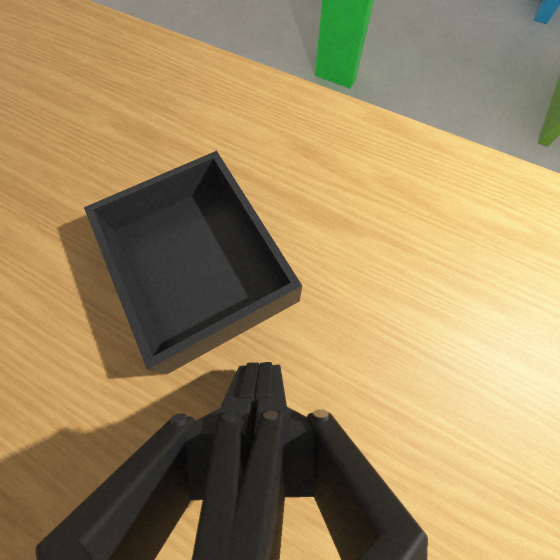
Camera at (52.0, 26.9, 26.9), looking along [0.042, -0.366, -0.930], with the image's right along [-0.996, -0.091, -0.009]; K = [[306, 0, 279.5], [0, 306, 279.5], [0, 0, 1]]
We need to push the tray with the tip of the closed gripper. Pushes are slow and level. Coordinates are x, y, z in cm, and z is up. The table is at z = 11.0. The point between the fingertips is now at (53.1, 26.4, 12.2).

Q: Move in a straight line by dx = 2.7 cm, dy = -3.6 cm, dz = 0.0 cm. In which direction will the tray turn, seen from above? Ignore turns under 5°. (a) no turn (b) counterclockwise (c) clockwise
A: a

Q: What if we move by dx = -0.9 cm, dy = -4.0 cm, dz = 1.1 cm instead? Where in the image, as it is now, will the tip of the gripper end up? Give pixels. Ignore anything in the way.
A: (288, 297)

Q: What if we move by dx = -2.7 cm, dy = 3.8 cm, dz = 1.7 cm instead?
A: (320, 507)
